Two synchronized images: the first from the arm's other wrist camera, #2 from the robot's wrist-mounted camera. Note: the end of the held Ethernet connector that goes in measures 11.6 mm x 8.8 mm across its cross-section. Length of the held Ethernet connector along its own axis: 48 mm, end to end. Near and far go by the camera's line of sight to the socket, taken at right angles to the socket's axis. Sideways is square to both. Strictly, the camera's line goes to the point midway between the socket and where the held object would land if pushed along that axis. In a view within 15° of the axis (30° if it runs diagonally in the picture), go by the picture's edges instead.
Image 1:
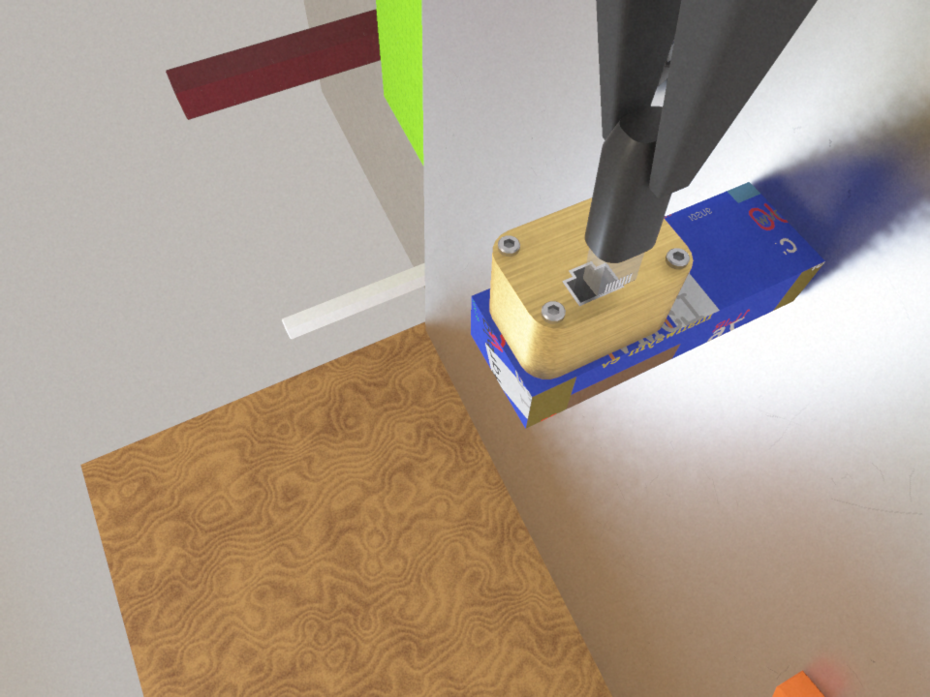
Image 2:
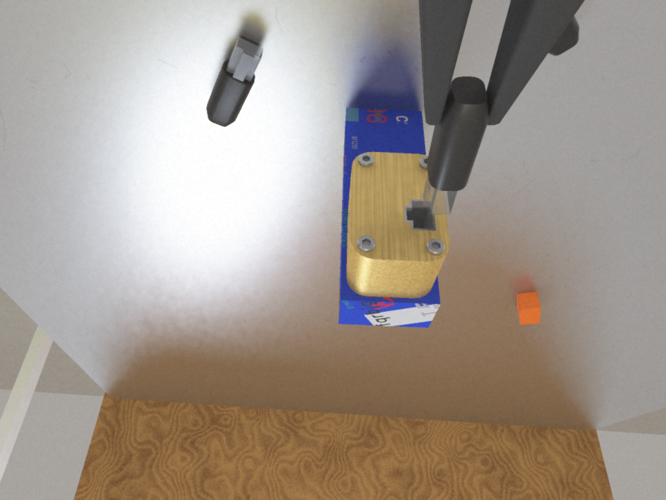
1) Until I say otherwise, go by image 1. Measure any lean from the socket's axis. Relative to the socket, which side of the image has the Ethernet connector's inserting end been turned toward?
Right

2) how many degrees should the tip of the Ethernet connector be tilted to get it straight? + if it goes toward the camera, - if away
-2°

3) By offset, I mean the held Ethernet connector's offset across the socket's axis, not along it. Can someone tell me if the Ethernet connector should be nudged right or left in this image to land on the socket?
It should be nudged left.

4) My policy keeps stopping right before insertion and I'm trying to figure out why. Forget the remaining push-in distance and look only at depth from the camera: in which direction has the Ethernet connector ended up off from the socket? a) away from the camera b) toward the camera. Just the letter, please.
b
